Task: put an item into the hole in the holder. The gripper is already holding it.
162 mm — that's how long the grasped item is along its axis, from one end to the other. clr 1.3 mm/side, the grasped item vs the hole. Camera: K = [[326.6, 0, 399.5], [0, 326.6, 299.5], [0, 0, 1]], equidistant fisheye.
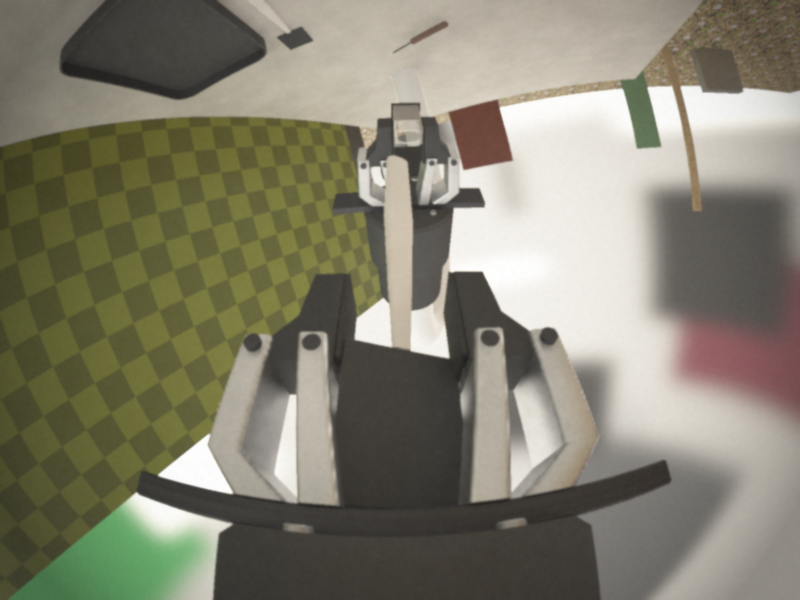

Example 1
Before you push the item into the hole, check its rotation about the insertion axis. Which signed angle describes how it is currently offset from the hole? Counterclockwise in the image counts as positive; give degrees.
-21°
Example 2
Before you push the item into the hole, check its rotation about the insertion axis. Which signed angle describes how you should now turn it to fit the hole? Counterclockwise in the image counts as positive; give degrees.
+21°
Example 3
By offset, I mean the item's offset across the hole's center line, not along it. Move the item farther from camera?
Yes
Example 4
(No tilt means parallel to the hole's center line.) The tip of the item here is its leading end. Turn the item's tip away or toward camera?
toward
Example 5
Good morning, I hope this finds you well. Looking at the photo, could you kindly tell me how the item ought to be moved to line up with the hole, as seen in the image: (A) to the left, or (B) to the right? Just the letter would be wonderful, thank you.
B
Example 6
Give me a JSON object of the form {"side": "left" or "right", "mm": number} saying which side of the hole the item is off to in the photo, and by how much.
{"side": "left", "mm": 8}
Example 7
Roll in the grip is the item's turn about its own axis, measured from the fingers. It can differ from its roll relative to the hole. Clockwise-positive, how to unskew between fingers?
-22°
